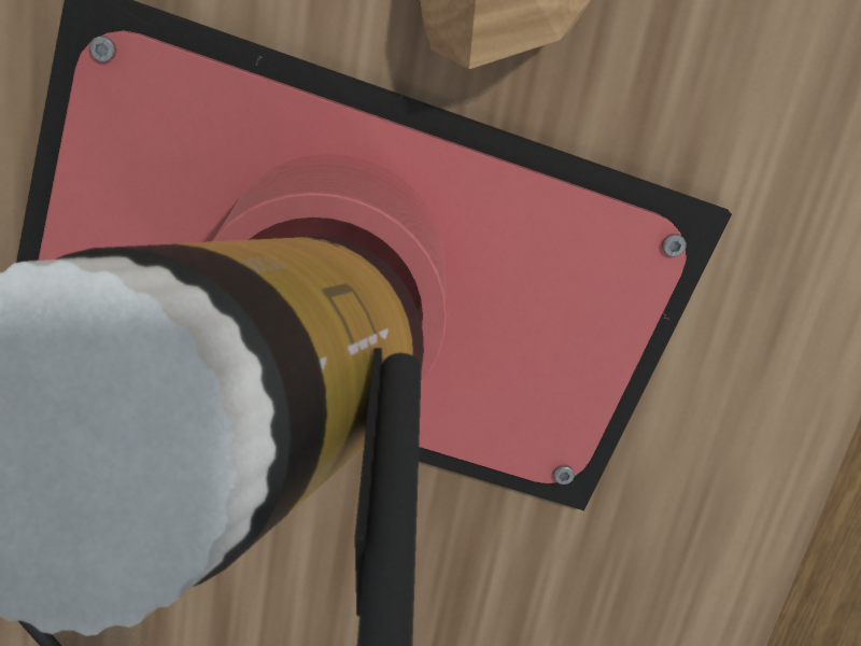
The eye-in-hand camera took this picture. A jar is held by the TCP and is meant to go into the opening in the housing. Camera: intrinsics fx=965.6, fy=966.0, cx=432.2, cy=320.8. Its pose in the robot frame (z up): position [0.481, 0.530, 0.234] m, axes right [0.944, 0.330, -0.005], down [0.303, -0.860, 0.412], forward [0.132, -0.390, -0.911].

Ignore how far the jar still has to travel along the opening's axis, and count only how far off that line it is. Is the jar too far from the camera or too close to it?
Too close to the camera, by 1.3 mm.

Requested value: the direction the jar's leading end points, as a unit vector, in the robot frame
[0.28, -0.23, -0.93]

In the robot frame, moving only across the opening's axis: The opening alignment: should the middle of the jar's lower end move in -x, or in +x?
-x

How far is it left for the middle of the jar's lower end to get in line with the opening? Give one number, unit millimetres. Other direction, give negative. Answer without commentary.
1.9

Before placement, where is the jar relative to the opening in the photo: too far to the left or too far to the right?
It's too far to the right.

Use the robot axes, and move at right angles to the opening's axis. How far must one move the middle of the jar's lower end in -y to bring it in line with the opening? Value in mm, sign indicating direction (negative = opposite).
1.4

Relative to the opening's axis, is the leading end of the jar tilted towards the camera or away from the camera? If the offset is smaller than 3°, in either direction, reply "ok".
away

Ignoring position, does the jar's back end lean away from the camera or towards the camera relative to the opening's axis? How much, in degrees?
15° towards

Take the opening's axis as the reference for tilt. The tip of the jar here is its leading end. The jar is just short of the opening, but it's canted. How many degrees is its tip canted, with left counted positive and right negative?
-15°

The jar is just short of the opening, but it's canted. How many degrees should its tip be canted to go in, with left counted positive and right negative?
+15°

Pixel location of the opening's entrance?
[319, 316]

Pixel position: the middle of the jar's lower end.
[321, 343]

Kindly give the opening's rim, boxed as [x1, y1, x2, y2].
[216, 217, 422, 406]

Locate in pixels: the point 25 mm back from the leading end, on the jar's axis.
[280, 360]

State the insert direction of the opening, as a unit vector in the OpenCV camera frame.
[0.00, -0.41, 0.91]

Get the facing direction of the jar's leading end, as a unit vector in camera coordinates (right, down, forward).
[0.19, -0.10, 0.98]

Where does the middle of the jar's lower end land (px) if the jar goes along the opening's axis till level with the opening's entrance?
[329, 313]

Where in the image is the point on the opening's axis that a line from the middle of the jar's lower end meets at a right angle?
[311, 346]
